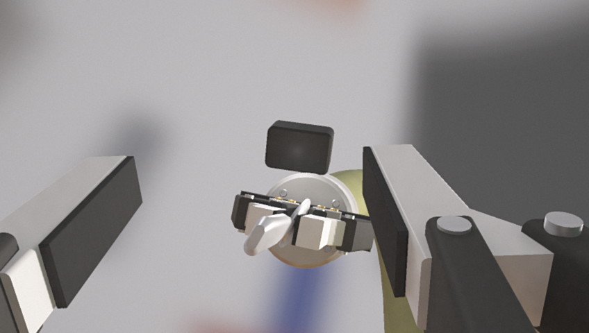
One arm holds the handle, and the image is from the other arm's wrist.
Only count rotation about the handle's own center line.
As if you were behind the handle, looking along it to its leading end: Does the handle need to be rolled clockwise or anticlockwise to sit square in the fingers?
clockwise
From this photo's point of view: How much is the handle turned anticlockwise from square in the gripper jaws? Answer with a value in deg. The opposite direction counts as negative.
-19.2
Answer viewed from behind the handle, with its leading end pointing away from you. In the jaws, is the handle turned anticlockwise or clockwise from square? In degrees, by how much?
anticlockwise, 19.2 degrees
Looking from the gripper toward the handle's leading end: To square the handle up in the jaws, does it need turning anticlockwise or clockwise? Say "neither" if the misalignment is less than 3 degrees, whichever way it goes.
clockwise
